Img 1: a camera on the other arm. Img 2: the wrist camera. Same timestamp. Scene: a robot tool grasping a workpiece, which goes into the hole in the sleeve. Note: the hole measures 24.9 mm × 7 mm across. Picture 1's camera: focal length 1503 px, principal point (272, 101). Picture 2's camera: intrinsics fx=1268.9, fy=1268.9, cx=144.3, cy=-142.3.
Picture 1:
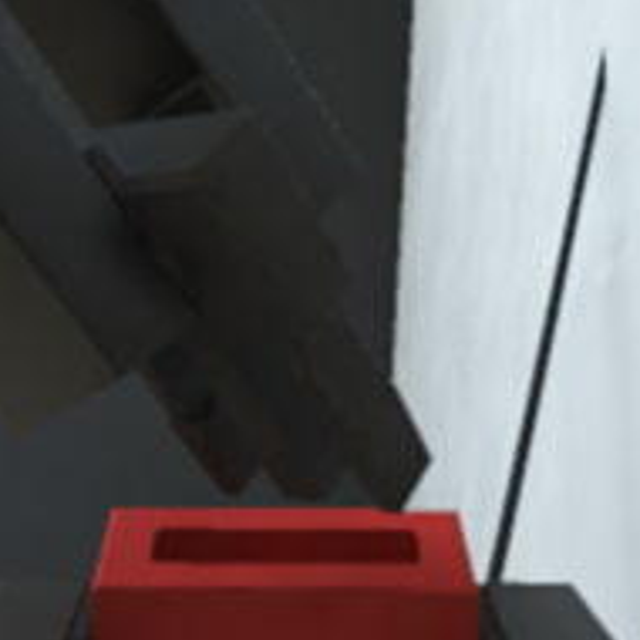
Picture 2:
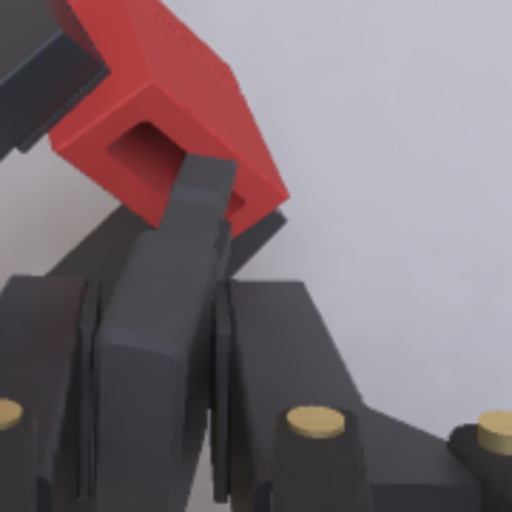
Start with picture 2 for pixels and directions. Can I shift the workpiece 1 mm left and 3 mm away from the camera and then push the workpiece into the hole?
Not yet. That move goes the wrong way. Tilt the workpiece's tail end 23 degrees right and 22 degrees away from the camera, pivoting on its tip. Turn it 38 degrees counterclockwise, as seen from its tail end. Move the workpiece 1 mm left and 3 mm toward the camera. Then slide it straight in.
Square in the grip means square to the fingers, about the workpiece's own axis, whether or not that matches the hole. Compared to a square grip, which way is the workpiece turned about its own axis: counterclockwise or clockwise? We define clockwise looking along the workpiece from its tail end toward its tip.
clockwise
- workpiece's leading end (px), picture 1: (323, 476)
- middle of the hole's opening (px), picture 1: (285, 545)
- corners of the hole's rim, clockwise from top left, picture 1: (154, 527), (416, 528), (423, 564), (148, 563)
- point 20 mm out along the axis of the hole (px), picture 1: (286, 339)
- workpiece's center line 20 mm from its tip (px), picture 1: (218, 315)
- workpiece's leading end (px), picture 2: (207, 229)
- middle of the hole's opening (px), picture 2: (178, 177)
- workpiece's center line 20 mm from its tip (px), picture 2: (173, 333)
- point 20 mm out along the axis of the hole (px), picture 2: (224, 301)
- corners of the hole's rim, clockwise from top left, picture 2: (101, 149), (145, 117), (248, 203), (208, 232)
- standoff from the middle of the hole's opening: 7 mm
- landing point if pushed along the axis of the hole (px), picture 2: (191, 189)
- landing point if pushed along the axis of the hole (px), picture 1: (323, 546)
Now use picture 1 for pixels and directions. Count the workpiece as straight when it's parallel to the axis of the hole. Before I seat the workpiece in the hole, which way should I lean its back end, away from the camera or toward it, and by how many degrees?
Away from the camera, by 16 degrees.
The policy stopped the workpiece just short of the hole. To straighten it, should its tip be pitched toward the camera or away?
Its tip should be pitched toward the camera.
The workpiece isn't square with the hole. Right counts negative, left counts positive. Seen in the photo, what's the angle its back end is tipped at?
28°
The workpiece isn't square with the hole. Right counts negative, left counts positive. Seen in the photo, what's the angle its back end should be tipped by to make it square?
-28°
